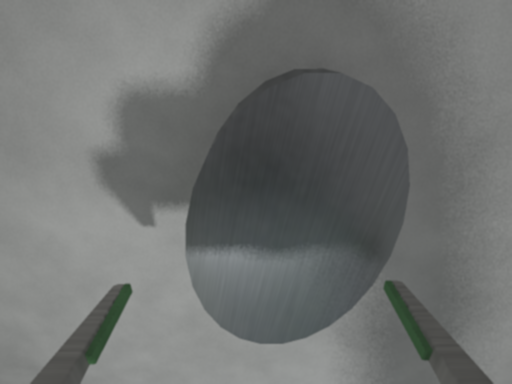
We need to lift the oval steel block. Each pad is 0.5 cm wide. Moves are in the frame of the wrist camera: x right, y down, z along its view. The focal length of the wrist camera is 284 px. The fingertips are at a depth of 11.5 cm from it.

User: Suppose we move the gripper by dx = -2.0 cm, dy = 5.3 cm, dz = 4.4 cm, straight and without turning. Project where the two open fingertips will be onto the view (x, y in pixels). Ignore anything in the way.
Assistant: (130, 355) and (312, 353)

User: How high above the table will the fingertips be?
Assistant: 1.8 cm

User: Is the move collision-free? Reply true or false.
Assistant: true
